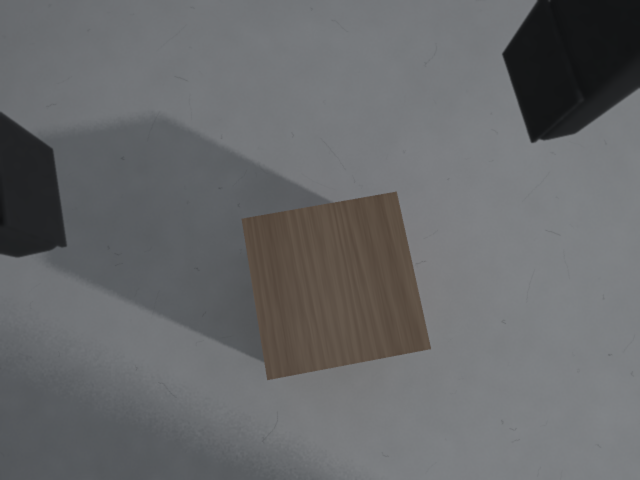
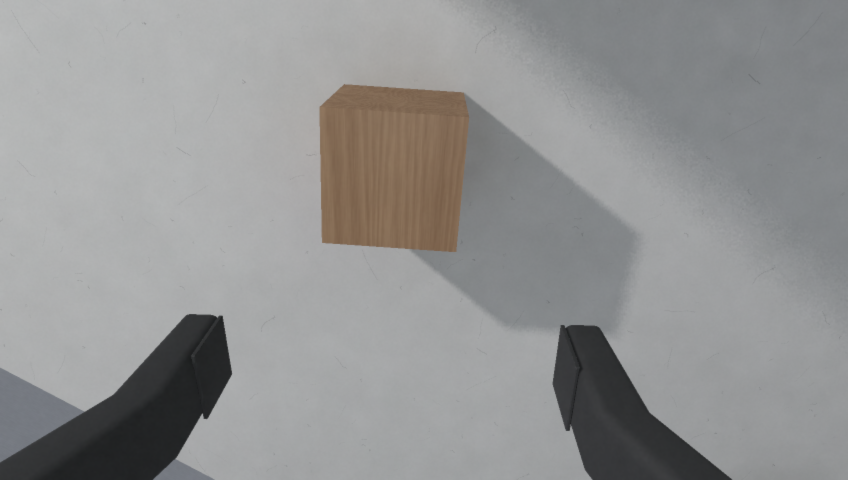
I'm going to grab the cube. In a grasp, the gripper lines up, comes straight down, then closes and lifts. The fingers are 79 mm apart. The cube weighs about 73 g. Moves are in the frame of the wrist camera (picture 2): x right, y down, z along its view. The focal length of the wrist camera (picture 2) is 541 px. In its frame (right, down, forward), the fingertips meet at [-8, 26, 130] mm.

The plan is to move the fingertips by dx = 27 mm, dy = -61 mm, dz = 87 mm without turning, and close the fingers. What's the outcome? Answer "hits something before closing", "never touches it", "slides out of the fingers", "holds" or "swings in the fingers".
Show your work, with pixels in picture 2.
Open fingertips: [373, 152] and [571, 156]
Their height above the table: 17 mm
Way in: a finger hits the cube at [363, 198].
Answer: hits something before closing

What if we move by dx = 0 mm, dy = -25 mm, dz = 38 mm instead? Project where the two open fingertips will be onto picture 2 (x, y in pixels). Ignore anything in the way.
[272, 239] and [526, 246]

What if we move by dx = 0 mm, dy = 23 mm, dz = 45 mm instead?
[278, 389] and [522, 397]

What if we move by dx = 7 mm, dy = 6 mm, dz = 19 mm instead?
[276, 352] and [563, 361]

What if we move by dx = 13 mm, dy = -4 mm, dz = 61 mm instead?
[327, 301] and [552, 307]

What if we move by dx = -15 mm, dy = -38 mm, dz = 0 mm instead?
[167, 186] and [495, 193]
